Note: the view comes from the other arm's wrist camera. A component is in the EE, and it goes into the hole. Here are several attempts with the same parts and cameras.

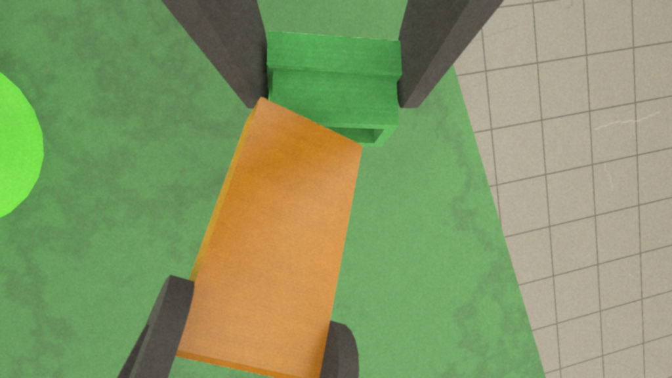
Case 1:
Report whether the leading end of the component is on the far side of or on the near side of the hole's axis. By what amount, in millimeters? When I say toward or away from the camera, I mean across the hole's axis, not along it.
near side, 14.3 mm
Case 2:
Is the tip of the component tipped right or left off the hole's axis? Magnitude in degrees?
right, 12°
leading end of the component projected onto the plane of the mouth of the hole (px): [305, 113]
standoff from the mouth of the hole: 4.2 mm

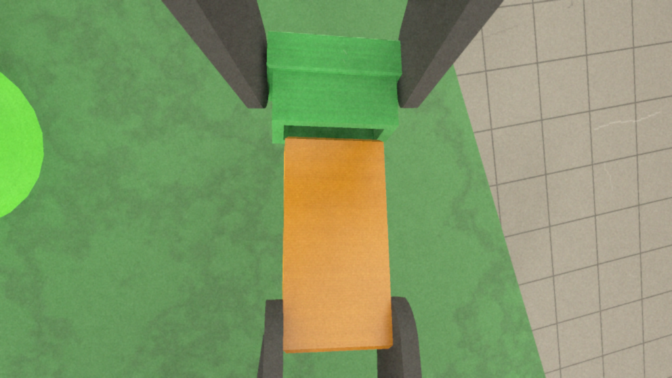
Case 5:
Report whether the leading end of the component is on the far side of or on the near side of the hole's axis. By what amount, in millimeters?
0.0 mm
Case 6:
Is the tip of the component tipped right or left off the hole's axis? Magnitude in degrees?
0°
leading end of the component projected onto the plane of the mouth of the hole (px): [332, 134]
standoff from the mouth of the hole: 2.6 mm

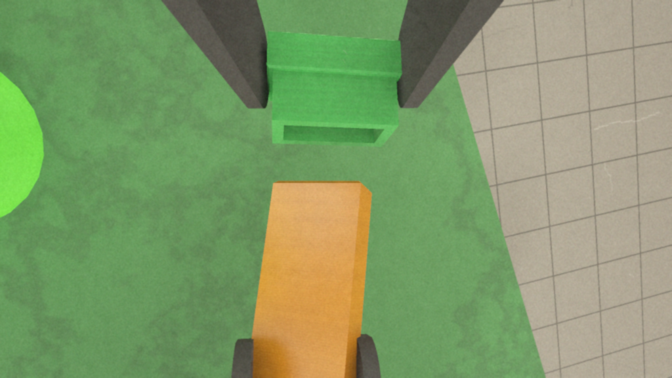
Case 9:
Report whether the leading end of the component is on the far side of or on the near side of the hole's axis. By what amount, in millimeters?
far side, 6.0 mm
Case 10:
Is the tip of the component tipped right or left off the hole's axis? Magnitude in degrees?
right, 7°
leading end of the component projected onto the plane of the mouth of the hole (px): [322, 142]
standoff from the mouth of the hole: 12.7 mm

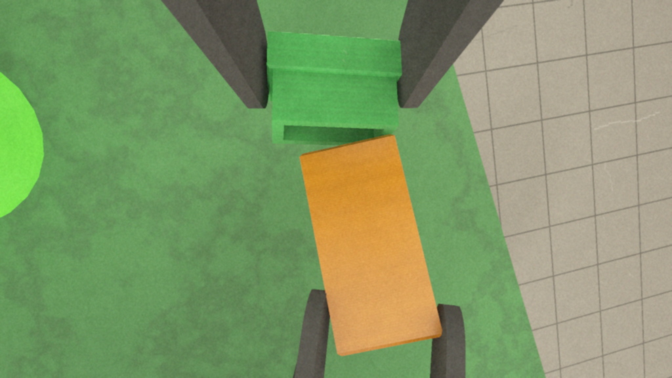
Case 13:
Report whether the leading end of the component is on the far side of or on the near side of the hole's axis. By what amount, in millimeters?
far side, 2.4 mm
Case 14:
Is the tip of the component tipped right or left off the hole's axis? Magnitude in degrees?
left, 10°
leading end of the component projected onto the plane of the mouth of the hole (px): [347, 137]
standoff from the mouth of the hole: 3.2 mm

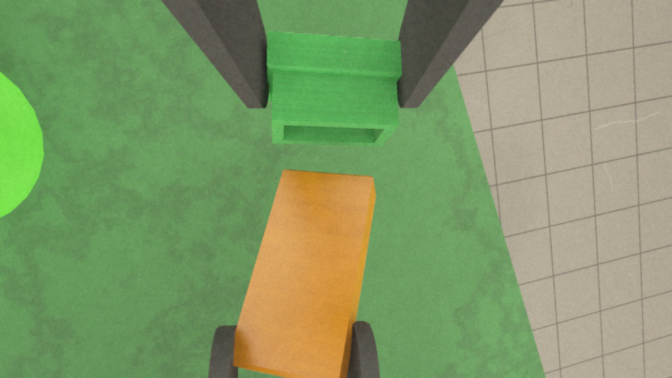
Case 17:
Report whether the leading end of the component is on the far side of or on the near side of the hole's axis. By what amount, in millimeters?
far side, 8.3 mm
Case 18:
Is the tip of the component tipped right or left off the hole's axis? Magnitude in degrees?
right, 12°
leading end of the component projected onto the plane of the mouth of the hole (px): [330, 144]
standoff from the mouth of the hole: 10.8 mm

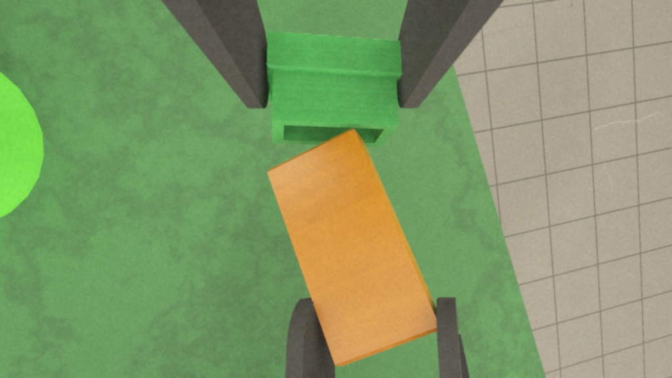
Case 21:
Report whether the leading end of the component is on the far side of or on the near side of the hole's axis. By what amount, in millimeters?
far side, 0.7 mm
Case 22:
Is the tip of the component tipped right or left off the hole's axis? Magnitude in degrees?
left, 20°
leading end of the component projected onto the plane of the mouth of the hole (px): [315, 135]
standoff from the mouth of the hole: 5.1 mm

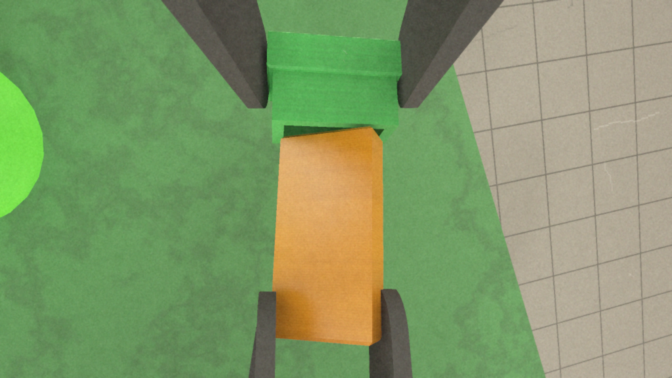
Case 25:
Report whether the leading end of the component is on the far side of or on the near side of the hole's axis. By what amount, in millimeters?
far side, 0.1 mm
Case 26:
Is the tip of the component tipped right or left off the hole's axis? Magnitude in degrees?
right, 2°
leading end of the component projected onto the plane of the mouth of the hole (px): [331, 134]
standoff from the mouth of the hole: 0.6 mm

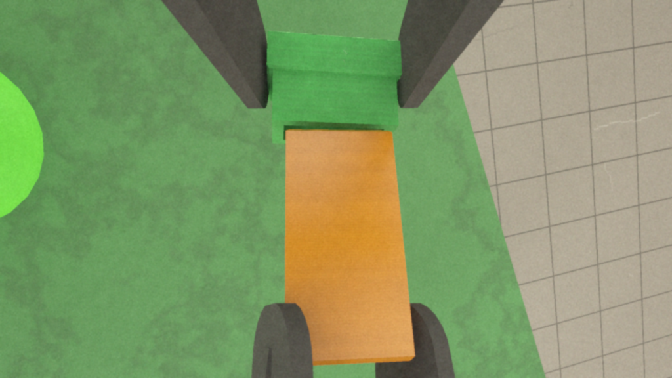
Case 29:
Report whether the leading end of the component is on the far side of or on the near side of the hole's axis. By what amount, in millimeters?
near side, 7.1 mm
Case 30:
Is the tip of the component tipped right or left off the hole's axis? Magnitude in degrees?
left, 1°
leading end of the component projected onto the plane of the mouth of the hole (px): [337, 124]
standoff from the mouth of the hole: 3.7 mm
